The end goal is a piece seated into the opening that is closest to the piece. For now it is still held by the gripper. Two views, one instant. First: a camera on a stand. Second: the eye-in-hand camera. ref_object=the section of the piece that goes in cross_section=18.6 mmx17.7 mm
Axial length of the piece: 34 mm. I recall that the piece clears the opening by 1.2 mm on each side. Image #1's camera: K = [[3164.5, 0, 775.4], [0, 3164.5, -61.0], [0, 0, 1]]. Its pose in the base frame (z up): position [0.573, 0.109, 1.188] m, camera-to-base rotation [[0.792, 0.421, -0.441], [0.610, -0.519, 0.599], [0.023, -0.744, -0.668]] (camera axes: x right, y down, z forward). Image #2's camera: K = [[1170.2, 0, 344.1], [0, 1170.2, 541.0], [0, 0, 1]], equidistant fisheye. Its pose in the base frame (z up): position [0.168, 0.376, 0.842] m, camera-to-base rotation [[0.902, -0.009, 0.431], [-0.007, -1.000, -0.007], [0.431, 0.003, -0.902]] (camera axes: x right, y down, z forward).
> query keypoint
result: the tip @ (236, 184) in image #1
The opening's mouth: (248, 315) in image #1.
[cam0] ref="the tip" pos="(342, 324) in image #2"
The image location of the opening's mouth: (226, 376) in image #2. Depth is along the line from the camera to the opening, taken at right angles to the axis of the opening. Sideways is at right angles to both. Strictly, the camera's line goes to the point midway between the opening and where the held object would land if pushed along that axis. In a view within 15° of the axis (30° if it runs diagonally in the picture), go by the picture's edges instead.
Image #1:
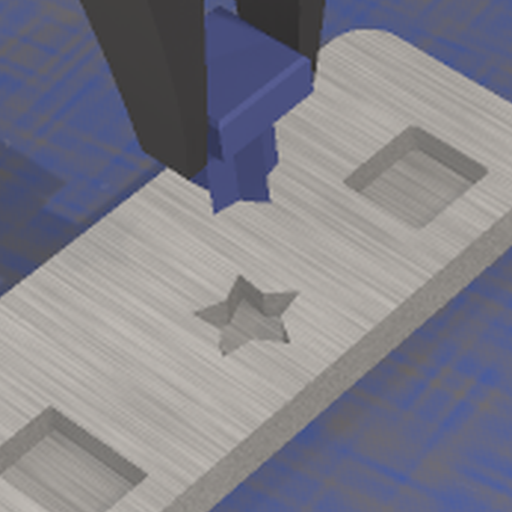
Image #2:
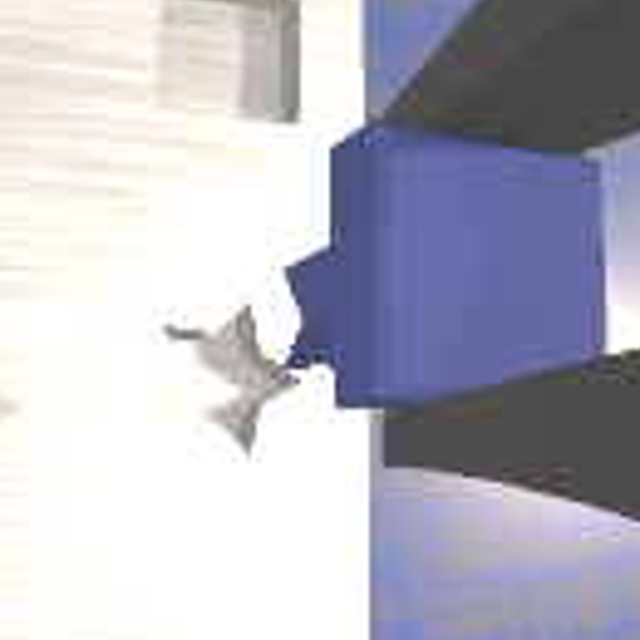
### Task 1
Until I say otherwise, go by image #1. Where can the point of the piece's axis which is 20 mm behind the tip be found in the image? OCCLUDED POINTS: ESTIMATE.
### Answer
(226, 114)
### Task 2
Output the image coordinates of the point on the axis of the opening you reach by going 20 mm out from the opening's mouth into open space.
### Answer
(240, 251)
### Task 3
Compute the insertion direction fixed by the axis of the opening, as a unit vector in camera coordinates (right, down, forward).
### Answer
[-0.02, 0.74, 0.67]
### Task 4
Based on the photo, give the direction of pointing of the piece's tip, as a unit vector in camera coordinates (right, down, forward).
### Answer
[-0.01, 0.74, 0.67]
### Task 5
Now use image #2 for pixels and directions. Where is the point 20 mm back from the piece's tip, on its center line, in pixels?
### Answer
(426, 293)
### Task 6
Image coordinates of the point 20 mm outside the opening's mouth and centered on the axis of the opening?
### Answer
(279, 357)
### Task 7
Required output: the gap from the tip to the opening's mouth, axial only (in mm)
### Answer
38.9
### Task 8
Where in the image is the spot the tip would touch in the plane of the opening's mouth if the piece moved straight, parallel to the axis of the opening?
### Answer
(227, 368)
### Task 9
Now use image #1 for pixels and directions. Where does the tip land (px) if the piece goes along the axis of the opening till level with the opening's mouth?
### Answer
(252, 312)
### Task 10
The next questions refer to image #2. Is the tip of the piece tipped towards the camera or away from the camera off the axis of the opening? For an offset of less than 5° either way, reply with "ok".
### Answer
ok
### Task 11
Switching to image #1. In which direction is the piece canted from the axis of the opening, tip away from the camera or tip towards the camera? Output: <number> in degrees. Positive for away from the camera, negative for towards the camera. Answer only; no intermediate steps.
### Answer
-0.2
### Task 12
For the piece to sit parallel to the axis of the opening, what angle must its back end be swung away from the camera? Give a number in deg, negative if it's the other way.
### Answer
-0.2
